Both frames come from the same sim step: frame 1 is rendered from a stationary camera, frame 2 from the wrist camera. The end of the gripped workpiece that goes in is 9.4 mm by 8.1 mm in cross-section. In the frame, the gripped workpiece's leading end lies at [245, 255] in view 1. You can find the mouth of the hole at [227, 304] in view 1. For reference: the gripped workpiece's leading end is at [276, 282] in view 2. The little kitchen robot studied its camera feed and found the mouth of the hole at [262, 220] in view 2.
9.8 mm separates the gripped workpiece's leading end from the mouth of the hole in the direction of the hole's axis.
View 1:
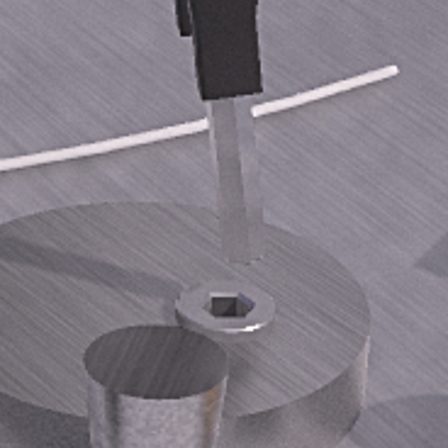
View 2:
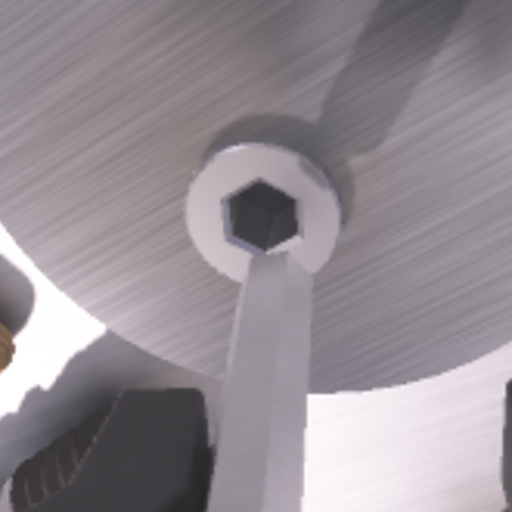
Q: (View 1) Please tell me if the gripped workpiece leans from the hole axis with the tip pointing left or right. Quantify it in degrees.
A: Right, 9°
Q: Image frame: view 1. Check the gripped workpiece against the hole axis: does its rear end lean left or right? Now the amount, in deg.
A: Left, 9°
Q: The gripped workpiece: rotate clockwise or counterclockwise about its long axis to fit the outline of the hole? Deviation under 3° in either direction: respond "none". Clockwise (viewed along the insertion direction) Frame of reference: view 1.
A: Counterclockwise
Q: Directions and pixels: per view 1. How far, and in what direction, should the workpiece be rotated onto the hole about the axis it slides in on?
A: 21 degrees counterclockwise
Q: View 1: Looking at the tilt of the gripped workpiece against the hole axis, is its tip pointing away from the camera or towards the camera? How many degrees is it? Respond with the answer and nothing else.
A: Towards, 2°
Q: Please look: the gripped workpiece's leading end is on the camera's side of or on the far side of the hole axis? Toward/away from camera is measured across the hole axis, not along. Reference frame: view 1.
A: Far side
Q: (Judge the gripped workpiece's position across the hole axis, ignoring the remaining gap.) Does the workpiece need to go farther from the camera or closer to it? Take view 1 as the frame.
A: Closer to the camera, by 3.1 mm.
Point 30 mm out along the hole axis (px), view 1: [234, 171]
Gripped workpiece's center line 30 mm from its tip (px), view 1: [230, 119]
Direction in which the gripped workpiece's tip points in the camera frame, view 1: [0.11, 0.92, 0.38]
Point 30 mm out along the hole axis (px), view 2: [233, 349]
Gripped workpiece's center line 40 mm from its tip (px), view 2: [257, 444]
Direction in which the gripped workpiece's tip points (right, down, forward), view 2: [-0.01, -0.54, 0.84]
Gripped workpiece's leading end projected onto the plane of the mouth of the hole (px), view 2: [283, 244]
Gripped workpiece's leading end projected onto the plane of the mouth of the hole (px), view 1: [242, 298]
